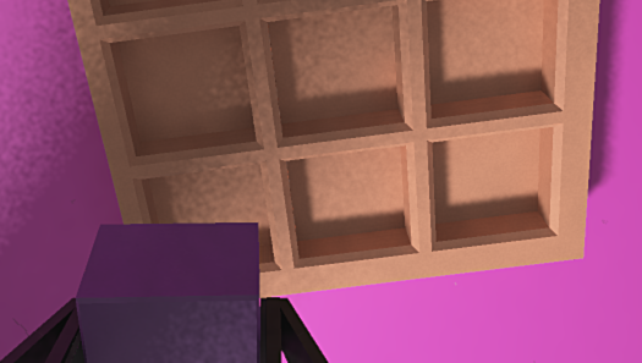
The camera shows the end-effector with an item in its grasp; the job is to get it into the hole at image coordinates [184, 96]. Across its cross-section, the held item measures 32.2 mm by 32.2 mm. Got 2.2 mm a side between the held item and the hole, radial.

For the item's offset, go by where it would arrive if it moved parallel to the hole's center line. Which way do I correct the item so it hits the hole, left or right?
left
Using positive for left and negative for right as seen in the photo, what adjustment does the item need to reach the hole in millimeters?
+7 mm
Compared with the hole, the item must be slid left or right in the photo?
Left
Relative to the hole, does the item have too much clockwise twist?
Yes.
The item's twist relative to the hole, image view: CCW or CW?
CW
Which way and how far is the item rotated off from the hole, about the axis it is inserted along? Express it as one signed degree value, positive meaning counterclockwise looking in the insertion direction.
-7°
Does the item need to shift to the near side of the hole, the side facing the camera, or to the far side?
near
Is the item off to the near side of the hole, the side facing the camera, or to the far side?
far
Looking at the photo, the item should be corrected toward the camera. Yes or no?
Yes
